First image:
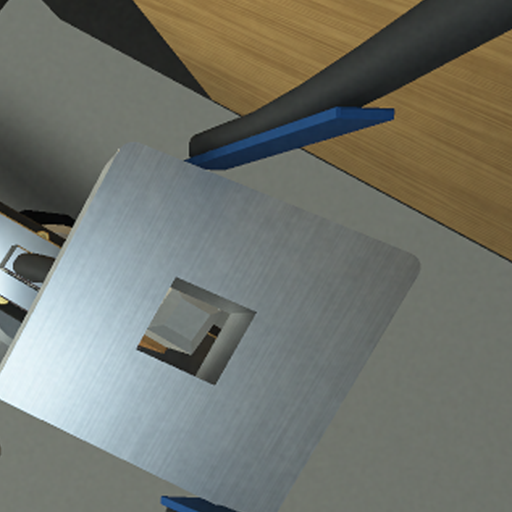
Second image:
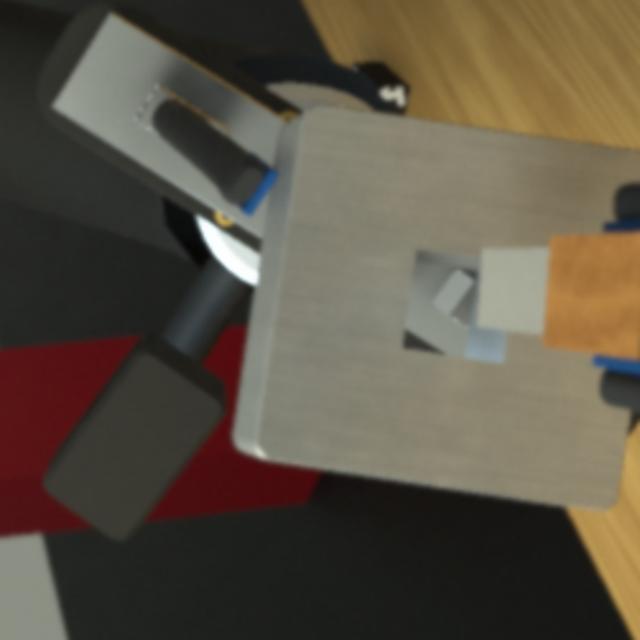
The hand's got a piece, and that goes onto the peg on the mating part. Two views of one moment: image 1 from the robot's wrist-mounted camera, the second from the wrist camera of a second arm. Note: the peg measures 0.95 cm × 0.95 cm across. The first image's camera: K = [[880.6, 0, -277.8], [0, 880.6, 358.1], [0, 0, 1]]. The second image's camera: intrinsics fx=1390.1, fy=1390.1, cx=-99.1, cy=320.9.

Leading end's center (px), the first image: (174, 331)
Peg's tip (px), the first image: (186, 319)
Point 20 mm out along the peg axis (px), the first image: (223, 326)
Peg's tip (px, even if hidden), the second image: (511, 289)
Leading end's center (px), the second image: (460, 305)
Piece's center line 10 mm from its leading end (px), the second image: (433, 308)
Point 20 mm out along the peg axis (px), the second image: (449, 286)
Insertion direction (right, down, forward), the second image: [-0.01, 0.05, -1.00]
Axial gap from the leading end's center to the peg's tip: 7 mm
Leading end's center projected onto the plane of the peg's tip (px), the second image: (483, 308)
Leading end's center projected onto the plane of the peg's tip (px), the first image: (163, 328)
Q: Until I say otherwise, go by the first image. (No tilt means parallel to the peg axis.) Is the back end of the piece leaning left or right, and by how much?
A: Left, 2°
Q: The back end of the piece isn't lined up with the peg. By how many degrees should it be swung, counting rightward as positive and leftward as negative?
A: +2°
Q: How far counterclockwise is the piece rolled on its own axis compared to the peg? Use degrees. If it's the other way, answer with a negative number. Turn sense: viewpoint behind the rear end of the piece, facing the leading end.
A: 6
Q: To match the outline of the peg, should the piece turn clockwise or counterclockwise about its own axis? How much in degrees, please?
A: Clockwise, 6°
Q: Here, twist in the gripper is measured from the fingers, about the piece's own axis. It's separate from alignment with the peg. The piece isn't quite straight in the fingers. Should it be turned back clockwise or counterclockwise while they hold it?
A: It should be turned back counterclockwise, 24 degrees.
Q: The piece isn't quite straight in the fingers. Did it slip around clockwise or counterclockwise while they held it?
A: It slipped around clockwise, 24 degrees.
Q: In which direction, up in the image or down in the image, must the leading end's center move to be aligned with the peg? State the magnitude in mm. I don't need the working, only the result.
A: Up, 2 mm
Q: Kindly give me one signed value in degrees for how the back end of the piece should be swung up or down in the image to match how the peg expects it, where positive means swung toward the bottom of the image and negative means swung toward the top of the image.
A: +4°
